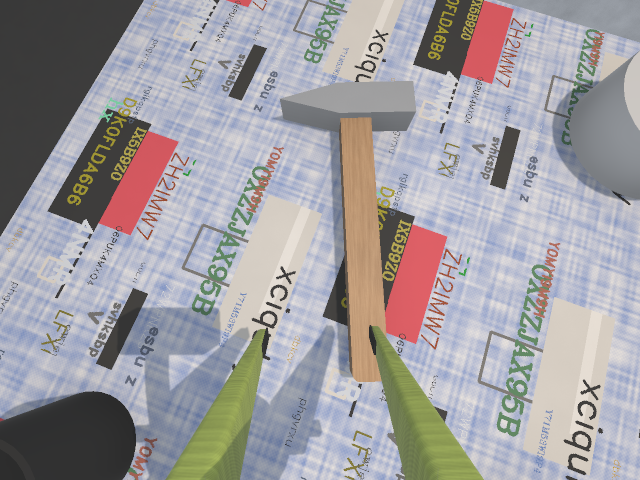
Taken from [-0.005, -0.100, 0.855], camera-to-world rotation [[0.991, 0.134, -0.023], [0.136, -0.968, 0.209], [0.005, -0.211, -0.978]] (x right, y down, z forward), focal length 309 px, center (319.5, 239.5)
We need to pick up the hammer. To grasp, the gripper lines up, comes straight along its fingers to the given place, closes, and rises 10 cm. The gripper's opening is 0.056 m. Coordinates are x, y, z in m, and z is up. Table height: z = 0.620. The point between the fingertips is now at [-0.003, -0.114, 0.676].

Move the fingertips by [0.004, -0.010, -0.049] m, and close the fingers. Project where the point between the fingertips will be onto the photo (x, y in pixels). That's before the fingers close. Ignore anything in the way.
[321, 342]

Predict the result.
A finger hits the hammer on the way in.

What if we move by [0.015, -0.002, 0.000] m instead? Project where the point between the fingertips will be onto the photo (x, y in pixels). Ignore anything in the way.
[345, 339]

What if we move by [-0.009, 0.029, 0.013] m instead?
[310, 276]
